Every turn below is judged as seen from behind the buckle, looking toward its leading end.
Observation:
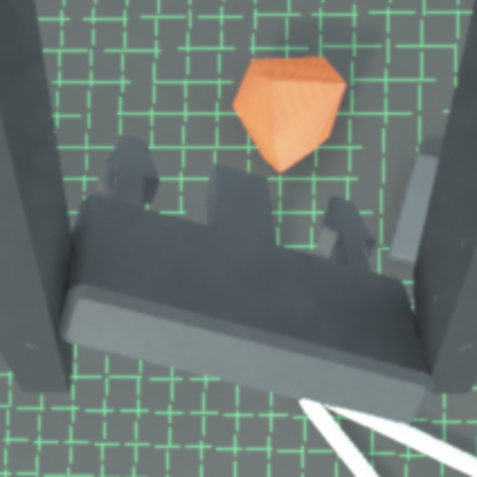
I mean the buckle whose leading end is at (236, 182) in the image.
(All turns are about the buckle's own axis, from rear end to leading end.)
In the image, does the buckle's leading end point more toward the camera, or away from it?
away

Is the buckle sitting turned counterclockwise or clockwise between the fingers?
clockwise
